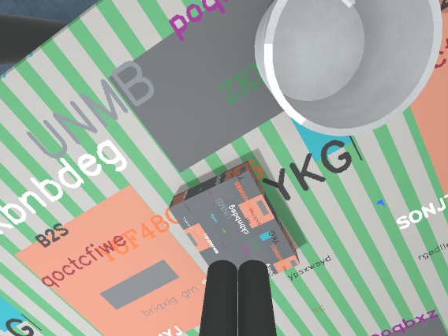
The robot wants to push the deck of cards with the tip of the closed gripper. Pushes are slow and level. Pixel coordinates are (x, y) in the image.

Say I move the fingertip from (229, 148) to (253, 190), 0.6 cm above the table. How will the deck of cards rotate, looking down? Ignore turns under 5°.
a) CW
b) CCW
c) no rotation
a
